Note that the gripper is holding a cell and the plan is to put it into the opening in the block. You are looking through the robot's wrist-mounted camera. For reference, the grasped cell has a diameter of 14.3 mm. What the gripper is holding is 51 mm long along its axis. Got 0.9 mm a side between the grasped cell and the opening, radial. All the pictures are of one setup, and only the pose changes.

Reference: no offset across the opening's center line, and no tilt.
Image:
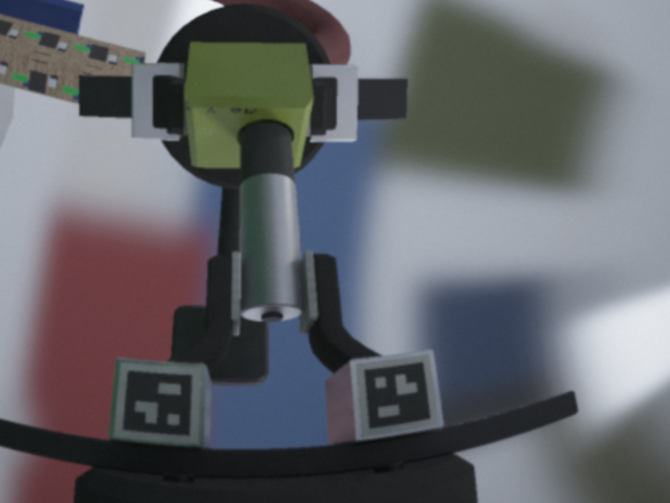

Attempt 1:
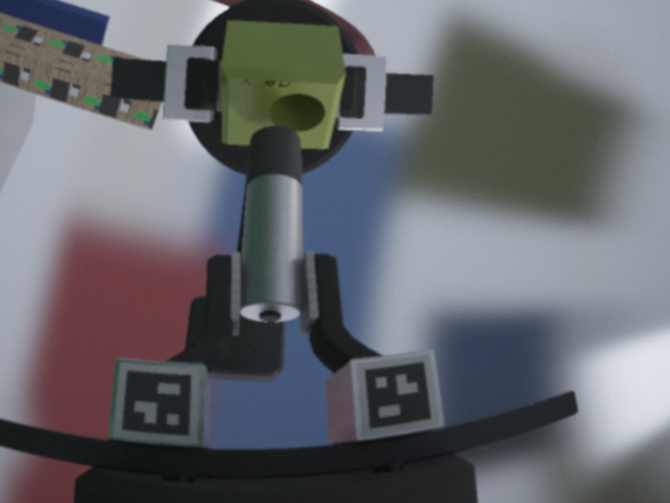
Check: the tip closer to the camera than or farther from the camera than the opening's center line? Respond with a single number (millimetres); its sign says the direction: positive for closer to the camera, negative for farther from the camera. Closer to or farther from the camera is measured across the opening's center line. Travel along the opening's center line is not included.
-4
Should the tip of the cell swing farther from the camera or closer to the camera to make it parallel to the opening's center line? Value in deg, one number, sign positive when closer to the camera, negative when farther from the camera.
0
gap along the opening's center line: 7 mm

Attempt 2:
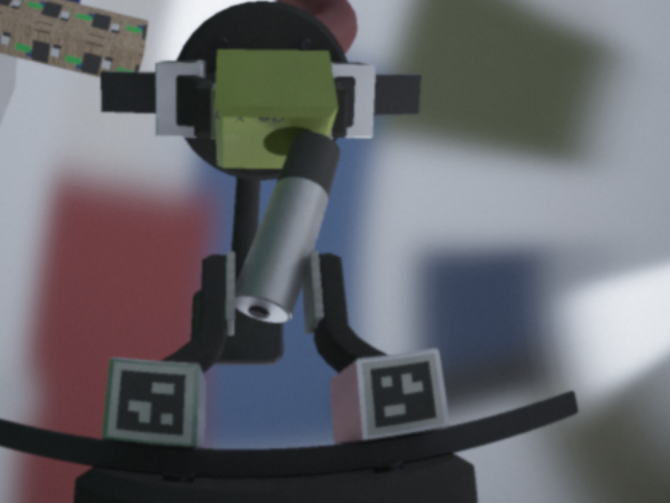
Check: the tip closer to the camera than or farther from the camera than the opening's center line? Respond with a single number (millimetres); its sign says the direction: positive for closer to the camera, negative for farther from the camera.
2
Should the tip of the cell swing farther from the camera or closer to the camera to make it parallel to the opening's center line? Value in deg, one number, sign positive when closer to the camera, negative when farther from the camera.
11
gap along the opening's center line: 5 mm

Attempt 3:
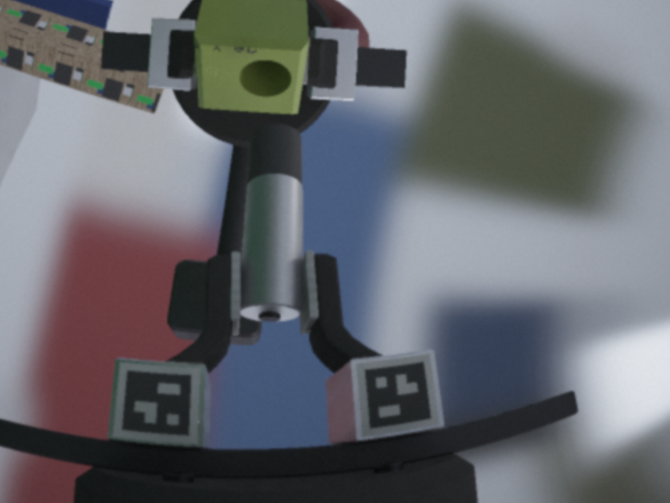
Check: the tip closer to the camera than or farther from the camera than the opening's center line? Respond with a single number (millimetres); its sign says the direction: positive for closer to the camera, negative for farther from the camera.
-2
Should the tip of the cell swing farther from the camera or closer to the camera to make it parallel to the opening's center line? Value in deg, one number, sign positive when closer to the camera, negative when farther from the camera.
0
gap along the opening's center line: 22 mm

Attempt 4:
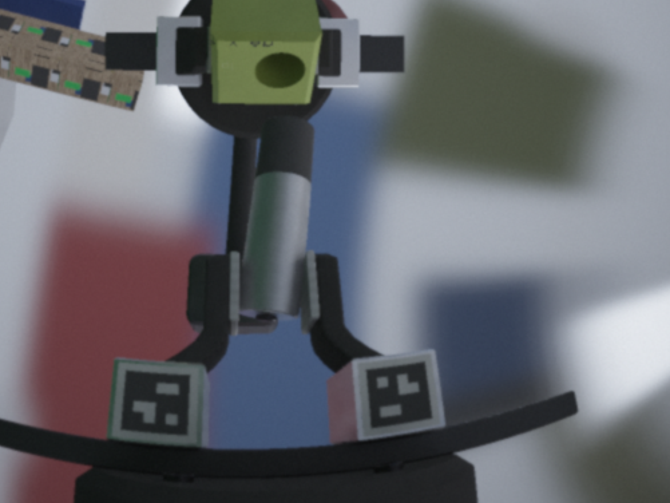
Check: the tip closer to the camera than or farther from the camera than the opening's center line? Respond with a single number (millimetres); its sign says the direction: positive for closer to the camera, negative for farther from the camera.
5
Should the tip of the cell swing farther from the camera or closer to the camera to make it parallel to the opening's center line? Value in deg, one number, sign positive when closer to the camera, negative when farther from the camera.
-6
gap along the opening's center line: 27 mm

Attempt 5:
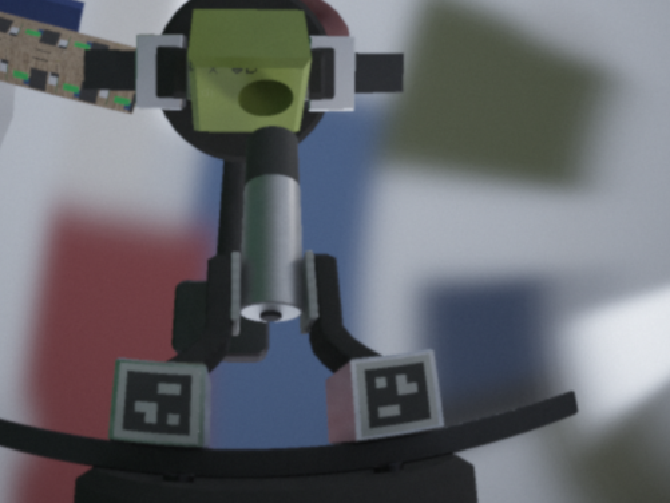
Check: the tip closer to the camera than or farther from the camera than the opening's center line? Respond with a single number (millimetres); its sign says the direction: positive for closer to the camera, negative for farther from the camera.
-5
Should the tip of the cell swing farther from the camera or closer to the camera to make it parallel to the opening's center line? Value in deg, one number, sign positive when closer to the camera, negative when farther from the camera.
3
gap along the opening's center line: 11 mm
